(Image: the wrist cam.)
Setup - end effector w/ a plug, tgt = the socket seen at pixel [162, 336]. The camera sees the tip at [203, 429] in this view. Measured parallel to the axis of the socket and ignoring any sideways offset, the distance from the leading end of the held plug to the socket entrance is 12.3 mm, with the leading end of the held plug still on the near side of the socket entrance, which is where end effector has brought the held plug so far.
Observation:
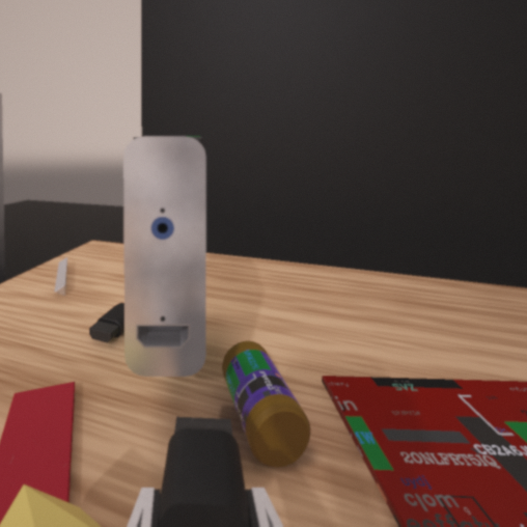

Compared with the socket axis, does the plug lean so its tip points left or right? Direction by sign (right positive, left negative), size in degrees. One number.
+4
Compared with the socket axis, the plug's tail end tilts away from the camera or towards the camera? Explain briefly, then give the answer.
If it were straight, the plug would be seen about 42° from end-on
It's seen about 29° from end-on
Its tail end leans 42 - 29 = 13° towards the camera, so its tip points away from the camera
Final answer: Towards
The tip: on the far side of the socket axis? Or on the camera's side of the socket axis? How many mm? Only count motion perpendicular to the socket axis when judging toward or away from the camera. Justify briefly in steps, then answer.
Tip at [203, 429], socket at [162, 336]
Gap along the axis ≈ 12.3 mm
Pushed straight in, it lands at [201, 402]
Its miss has a component of 66.1 px away from the camera
Scale that way ≈ 2.49 px/mm
Offset = 66.1 / 2.49 = 26.5 mm
Final answer: Far side, 26.5 mm
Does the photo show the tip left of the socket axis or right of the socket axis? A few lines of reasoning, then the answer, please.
Tip at [203, 429], socket at [162, 336]
Gap along the axis ≈ 12.3 mm
Pushed straight in, it lands at [201, 402]
Its miss has a component of 39.0 px right
Scale that way ≈ 2.54 px/mm
Offset = 39.0 / 2.54 = 15.4 mm
Final answer: Right
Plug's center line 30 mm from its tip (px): [203, 501]
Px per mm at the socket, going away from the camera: 2.5
